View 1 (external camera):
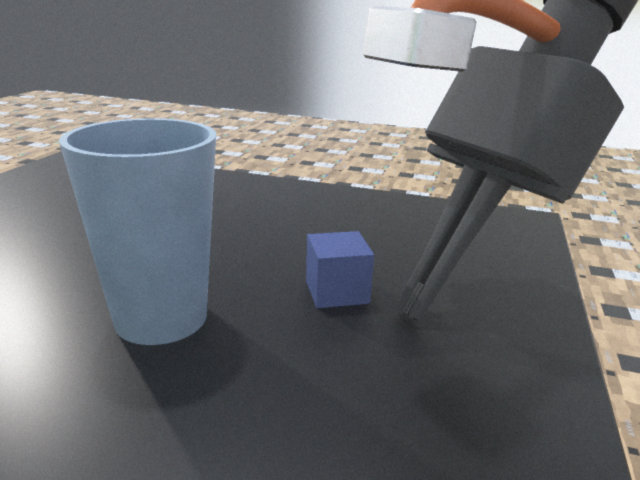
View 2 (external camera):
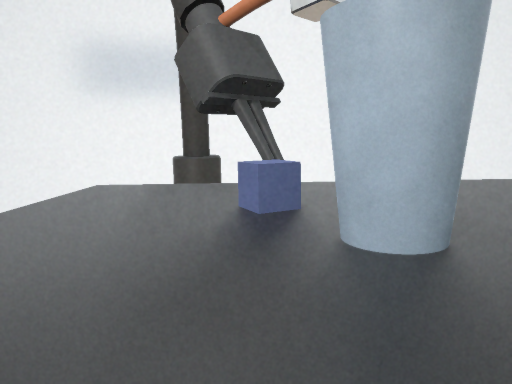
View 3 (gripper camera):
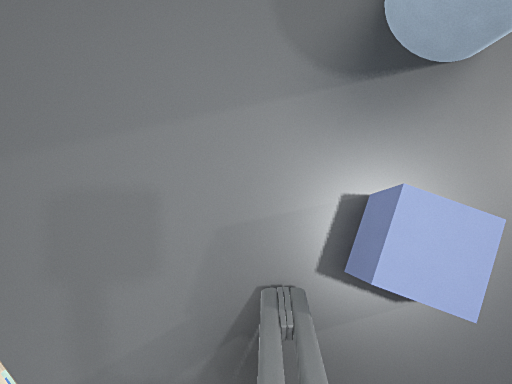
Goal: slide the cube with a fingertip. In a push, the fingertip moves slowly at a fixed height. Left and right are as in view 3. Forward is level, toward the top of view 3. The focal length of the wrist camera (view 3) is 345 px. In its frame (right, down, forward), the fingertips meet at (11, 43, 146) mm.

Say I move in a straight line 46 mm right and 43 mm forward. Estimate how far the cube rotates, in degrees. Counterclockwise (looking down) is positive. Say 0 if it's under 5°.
-44

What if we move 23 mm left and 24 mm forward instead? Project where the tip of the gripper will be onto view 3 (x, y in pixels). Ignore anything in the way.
(229, 235)
